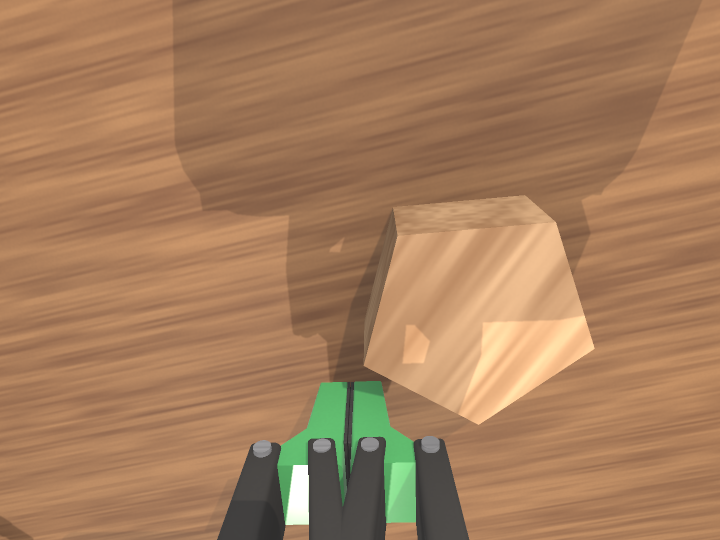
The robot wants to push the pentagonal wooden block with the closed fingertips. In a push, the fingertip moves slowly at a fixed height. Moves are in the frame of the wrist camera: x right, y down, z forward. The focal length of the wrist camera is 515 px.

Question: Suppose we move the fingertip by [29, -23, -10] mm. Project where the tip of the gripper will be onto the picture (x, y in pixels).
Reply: [450, 339]

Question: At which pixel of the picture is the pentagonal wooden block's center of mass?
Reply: [468, 302]

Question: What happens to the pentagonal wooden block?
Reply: It slides, and turns counterclockwise by about 25° (seen from above).

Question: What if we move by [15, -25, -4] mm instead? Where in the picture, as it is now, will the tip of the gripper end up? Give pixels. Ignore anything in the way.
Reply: [402, 330]
